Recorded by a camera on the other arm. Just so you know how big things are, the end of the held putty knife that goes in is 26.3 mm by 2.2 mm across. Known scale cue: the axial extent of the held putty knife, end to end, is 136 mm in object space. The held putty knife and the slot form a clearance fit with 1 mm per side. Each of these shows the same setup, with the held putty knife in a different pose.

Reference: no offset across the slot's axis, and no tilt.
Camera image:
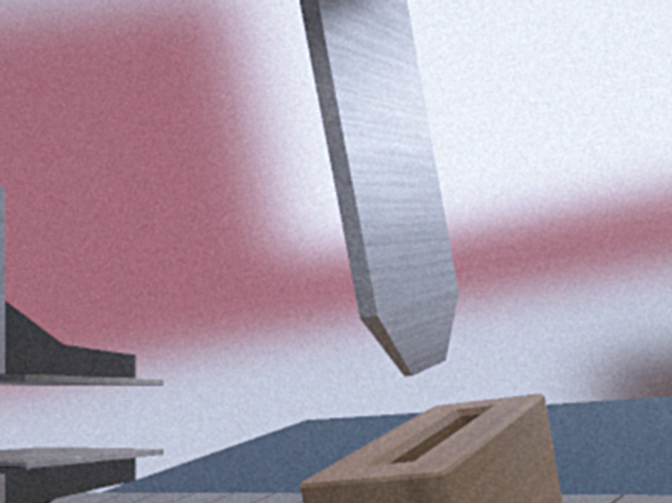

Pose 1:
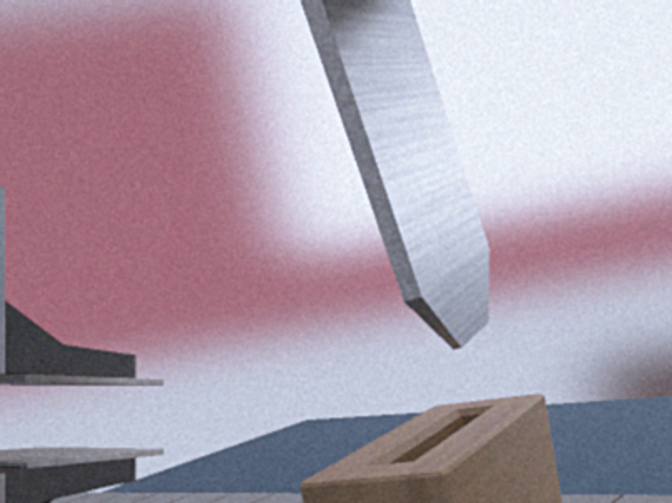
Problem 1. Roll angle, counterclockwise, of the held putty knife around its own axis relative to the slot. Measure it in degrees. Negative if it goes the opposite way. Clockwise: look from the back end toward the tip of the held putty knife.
0
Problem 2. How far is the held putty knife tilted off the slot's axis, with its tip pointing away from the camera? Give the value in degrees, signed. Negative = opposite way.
+6

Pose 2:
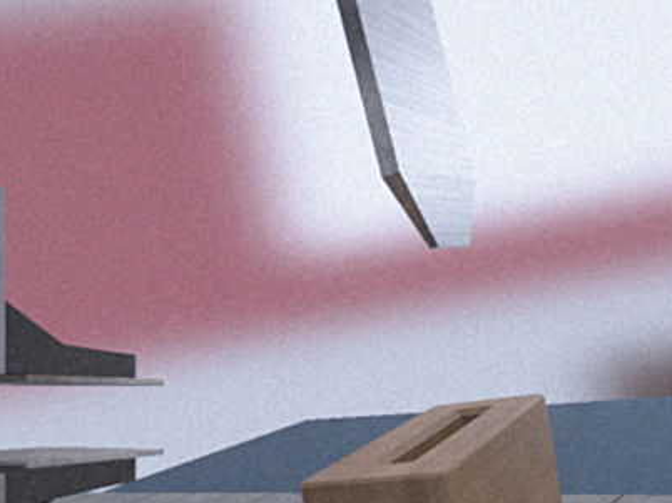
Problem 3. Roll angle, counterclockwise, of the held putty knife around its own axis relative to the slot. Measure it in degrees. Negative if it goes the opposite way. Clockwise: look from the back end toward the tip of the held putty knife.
+1
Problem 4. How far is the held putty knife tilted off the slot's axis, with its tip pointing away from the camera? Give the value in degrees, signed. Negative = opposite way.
-3

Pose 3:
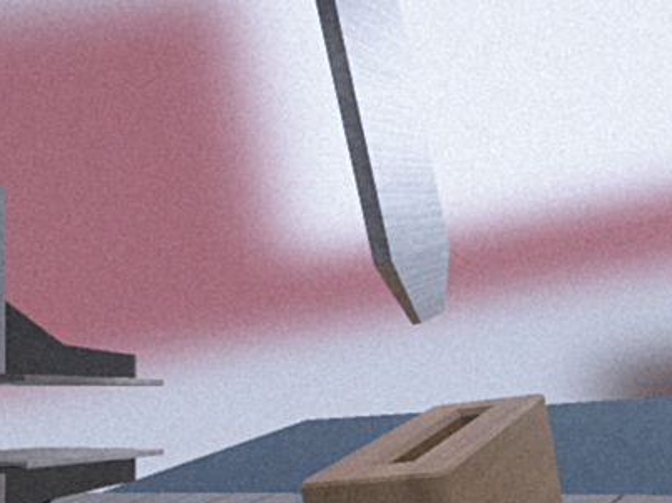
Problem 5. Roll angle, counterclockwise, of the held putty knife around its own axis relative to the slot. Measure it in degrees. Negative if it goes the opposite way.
+6
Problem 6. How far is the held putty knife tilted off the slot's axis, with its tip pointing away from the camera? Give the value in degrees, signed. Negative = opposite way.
+2

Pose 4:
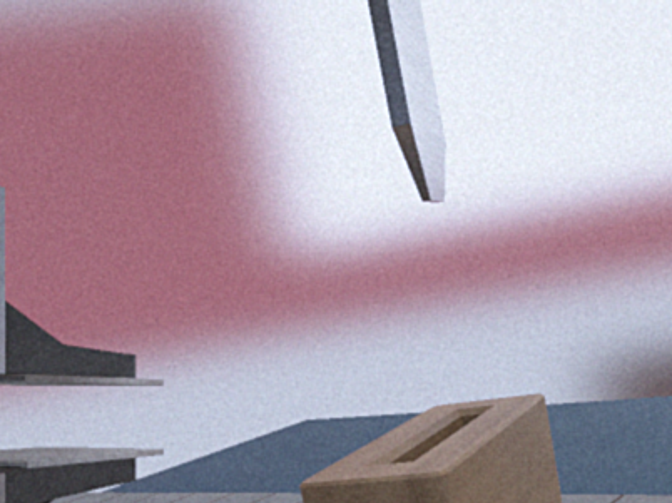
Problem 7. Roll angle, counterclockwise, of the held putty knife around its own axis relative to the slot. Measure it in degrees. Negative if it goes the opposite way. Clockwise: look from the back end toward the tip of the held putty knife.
+12
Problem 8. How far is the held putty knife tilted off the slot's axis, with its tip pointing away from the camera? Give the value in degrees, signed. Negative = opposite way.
+1
